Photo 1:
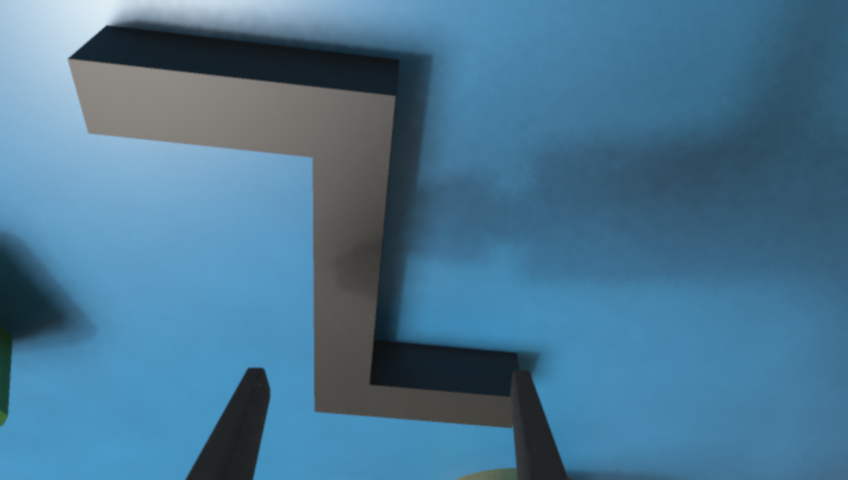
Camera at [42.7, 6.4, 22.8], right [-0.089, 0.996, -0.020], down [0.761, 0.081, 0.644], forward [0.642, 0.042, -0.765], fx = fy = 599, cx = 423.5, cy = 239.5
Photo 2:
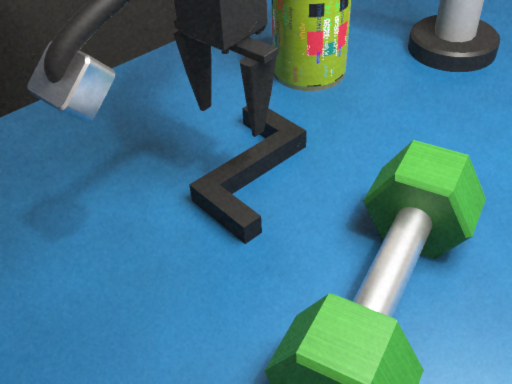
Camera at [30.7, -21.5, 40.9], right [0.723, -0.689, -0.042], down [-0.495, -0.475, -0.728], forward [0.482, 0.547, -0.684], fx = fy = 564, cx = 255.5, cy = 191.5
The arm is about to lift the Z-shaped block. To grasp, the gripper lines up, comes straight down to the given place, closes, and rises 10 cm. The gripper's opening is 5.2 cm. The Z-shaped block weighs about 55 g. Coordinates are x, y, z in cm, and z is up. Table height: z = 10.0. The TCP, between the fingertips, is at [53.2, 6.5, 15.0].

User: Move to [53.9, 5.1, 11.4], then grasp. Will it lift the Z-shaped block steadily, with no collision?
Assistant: Yes

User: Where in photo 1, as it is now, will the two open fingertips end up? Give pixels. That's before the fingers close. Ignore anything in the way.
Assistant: [248, 280] and [444, 282]

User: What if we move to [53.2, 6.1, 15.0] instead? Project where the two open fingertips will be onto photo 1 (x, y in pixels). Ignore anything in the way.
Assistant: [251, 378] and [495, 381]

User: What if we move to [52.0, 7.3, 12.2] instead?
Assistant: [323, 254] and [543, 255]

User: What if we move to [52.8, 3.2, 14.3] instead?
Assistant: [121, 331] and [362, 333]
